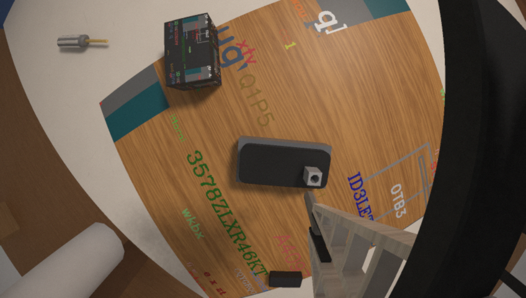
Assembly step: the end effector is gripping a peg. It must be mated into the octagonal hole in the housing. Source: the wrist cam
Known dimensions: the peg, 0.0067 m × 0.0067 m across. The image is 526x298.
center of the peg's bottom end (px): [308, 195]
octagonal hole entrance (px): [314, 179]
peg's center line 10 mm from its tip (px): [310, 201]
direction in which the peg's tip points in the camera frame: [0.09, -0.14, 0.99]
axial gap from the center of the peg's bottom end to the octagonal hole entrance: 40 mm
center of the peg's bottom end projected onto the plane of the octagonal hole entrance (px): [299, 178]
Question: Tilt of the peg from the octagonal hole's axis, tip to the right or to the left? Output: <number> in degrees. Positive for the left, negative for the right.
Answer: -4
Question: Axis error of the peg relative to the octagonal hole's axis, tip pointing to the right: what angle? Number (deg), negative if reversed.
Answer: 4
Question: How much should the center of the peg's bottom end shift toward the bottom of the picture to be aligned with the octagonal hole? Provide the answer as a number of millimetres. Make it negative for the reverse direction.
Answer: 1
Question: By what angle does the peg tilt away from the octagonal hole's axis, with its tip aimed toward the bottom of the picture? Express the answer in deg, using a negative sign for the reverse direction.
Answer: 1
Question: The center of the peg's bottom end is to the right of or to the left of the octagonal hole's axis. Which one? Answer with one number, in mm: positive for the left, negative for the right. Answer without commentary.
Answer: 13
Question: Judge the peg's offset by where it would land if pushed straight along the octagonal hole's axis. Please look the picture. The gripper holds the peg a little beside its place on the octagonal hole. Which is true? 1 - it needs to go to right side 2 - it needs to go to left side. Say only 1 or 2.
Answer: 1
